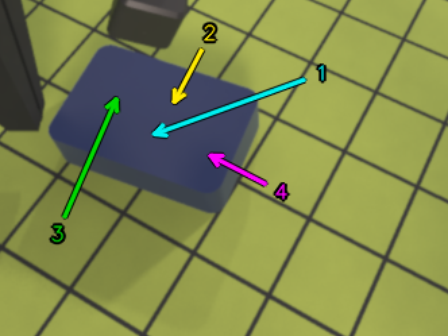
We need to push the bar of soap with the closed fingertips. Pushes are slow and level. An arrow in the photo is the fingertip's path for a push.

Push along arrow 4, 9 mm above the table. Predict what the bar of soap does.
It slides along with almost no turn.
